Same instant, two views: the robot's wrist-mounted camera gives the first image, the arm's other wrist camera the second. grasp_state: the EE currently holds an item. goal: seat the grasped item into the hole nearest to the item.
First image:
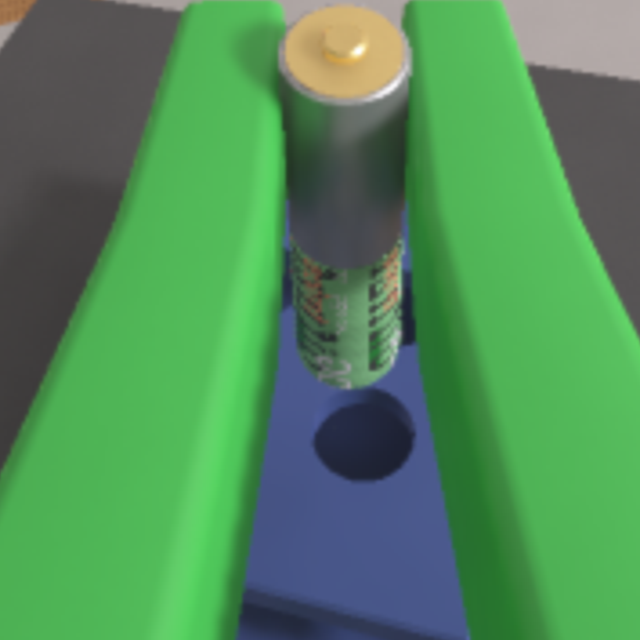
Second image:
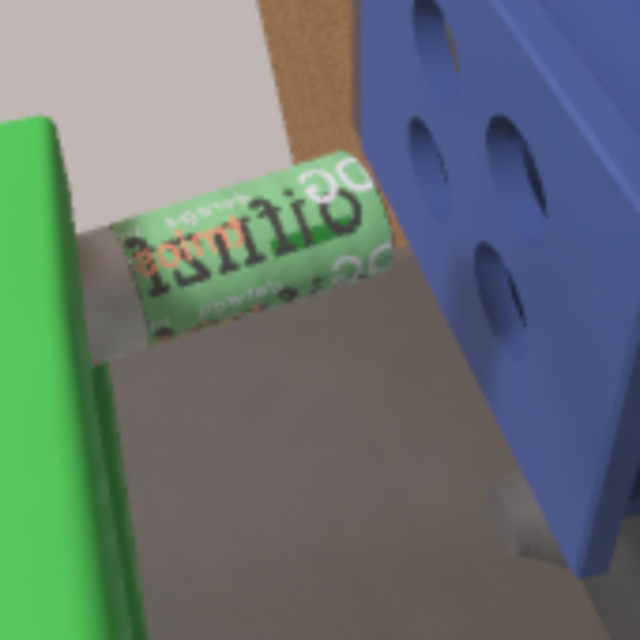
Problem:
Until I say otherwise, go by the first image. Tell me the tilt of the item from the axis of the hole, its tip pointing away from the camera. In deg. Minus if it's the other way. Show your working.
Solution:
If it were straight, the item would be seen about 38° from end-on
It's seen about 29° from end-on
Its rear end leans 38 - 29 = 9° toward the camera, so its tip points away from the camera
So: 9
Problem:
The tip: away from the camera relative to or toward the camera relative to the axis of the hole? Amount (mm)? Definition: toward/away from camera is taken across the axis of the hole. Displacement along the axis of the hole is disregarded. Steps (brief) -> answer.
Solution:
The first image: tip at (347, 340), hole at (363, 432)
The second image: tip at (365, 209), hole at (515, 179)
Let g be the gap along the axis, d the offset away from the first image's camera, and s the offset to the right in the first image
s ≈ -1.6 mm
In the first image it looks 8.4 mm out along the axis: 0.56 g + 0.83 d + 0.01 s = 8.4
In the second image it looks 12.0 mm out along the axis: 0.95 g + 0.26 d - 0.2 s = 12.0
Solving: g = 11.7 mm, d = 2.3 mm
So: Away, 2.3 mm
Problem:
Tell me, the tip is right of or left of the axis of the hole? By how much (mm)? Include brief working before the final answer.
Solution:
Tip at (347, 340), hole at (363, 432)
Gap along the axis ≈ 11.7 mm
Pushed straight in, it lands at (348, 412)
Its miss has a component of 14.7 px left
Scale that way ≈ 9.41 px/mm
Offset = 14.7 / 9.41 = 1.6 mm
So: Left, 1.6 mm
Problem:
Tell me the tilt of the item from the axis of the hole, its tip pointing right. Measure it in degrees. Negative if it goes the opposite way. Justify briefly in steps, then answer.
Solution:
Tip at (347, 340)
30 mm back along its center line: (345, 158)
If it were straight, that would be at (344, 119)
The difference has a component of 1.1 px right
At about 11.35 px/mm, that's 1.1 / 11.35 = 0.1 mm
Its rear end leans asin(0.1 / 30) = 0° that way
So: 0
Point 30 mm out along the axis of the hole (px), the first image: (362, 231)
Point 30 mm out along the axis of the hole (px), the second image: (153, 258)
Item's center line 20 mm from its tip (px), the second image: (140, 281)
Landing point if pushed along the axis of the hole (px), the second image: (503, 179)
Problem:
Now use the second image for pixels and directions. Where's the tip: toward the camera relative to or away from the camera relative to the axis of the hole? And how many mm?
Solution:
Away, 2.8 mm
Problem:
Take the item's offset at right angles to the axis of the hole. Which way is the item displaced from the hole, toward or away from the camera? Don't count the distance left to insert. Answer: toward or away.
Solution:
away
